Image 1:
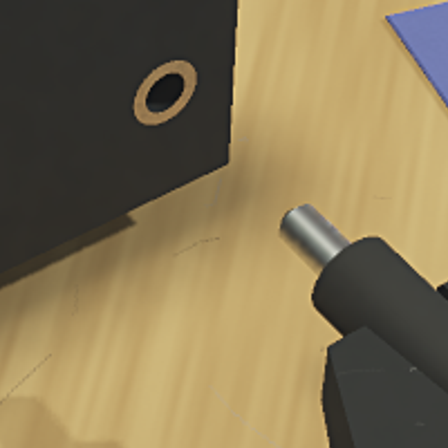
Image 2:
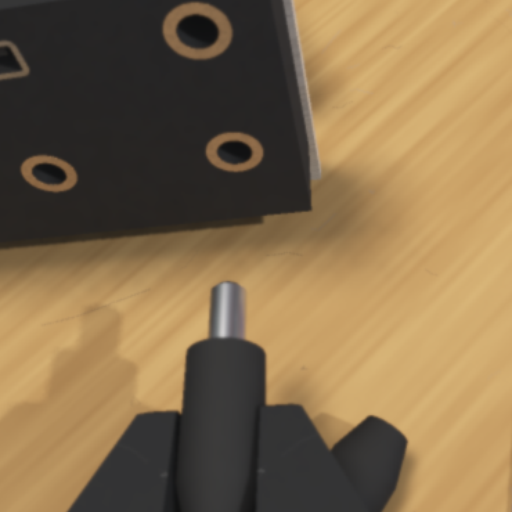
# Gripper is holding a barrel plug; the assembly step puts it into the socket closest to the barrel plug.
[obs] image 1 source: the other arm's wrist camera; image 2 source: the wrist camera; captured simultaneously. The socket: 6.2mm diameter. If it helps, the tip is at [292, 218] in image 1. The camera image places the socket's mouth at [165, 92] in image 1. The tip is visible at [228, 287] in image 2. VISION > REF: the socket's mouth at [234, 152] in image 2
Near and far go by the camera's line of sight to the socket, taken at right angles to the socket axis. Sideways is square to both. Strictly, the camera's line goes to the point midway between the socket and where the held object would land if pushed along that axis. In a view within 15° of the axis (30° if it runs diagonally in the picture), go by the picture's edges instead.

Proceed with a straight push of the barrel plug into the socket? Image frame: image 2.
Yes. It's lined up and straight, so slide it straight in.
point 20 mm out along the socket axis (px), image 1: [258, 184]
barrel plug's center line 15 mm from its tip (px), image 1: [371, 296]
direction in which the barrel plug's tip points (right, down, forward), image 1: [-0.56, -0.64, 0.52]
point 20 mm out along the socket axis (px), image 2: [230, 249]
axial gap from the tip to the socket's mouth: 27 mm
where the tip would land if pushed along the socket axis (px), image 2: [234, 152]
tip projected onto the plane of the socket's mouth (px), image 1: [164, 92]
